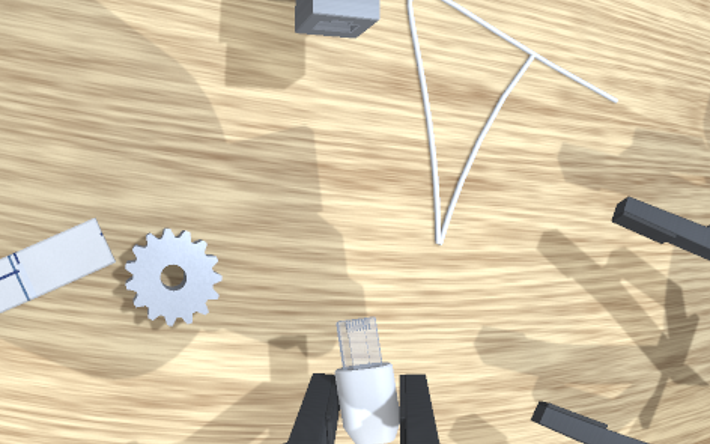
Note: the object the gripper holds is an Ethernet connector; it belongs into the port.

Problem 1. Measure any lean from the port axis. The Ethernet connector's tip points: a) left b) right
a

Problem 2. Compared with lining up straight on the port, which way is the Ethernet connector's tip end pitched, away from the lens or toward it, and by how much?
Away from the lens, 6.4°

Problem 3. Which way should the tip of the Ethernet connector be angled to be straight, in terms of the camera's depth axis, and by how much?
Toward the camera, 6.4°

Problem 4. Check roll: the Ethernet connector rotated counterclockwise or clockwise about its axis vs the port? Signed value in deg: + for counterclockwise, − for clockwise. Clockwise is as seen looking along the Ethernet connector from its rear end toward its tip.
23.9

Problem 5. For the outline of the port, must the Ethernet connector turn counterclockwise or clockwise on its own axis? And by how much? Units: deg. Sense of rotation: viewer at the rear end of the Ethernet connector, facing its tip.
Clockwise, 23.9°

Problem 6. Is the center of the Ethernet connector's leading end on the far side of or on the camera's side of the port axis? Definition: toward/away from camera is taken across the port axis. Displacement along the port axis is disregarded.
Far side

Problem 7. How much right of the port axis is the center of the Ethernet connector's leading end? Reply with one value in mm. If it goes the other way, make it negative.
4.1

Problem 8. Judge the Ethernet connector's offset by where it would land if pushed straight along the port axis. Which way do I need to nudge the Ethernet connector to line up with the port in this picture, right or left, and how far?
Left, 4.1 mm

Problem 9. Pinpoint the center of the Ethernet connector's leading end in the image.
(355, 319)

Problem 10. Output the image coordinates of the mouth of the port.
(335, 27)

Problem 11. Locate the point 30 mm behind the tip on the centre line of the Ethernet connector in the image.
(370, 412)

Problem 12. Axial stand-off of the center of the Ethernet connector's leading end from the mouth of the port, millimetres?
90.9 mm

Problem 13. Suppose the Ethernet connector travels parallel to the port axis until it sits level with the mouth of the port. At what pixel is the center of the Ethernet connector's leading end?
(348, 31)

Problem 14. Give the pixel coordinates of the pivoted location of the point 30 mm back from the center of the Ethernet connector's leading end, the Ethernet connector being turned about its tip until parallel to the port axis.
(359, 411)

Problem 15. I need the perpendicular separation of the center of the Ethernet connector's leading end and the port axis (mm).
6.0 mm
